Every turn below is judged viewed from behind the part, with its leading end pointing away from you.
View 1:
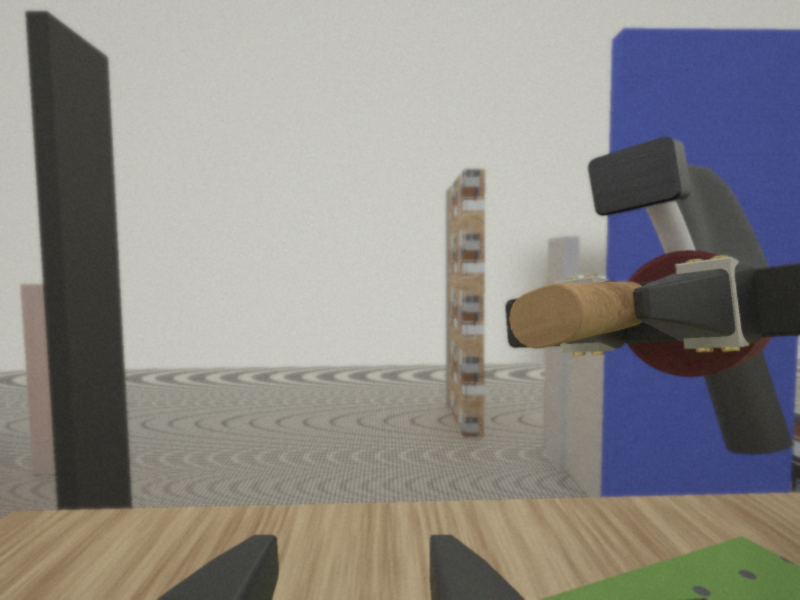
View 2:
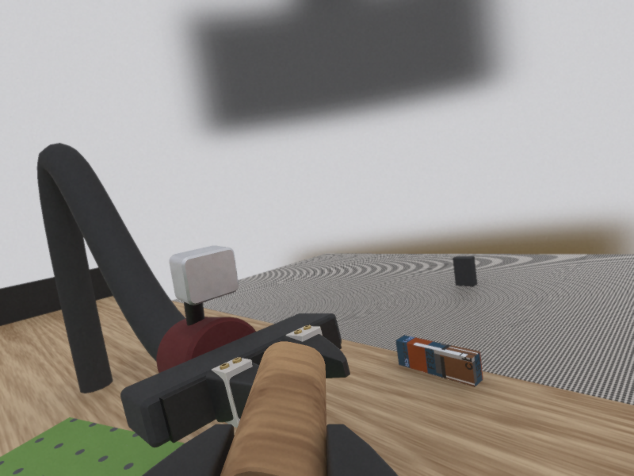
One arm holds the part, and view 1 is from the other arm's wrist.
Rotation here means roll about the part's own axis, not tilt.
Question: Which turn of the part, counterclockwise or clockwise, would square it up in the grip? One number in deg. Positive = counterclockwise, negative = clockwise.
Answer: 13
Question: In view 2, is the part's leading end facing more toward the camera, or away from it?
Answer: Away
